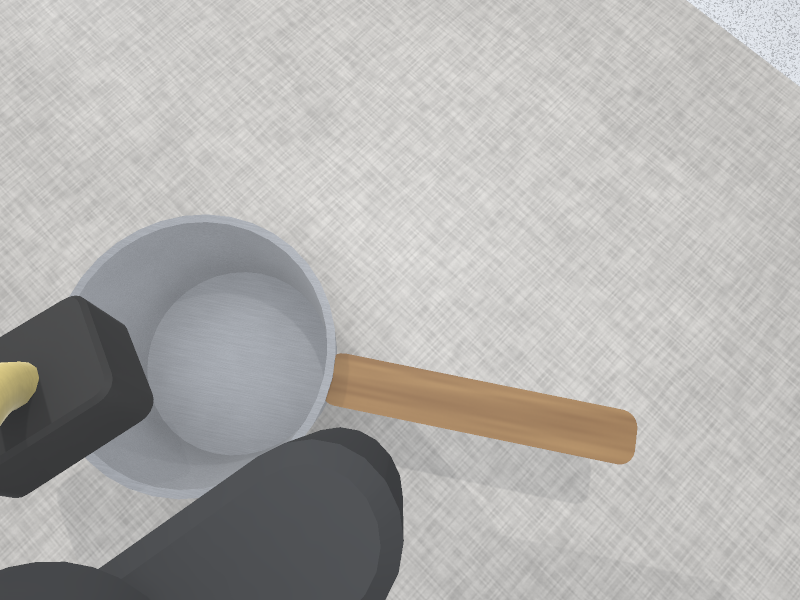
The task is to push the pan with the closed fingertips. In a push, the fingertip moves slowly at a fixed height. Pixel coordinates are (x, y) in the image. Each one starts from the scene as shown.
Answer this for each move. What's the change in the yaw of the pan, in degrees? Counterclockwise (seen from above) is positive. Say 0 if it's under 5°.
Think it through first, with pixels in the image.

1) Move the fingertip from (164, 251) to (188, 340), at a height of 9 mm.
Center of mass: (242, 360)
Looking along the push, its line passes 29 mm right of the center of mass.
Pushing on the right turns it counterclockwise.
Answer: 11

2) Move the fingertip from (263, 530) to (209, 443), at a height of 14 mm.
Center of mass: (242, 360)
Looking along the push, its line passes 37 mm left of the center of mass.
Pushing on the left turns it clockwise.
Answer: -11
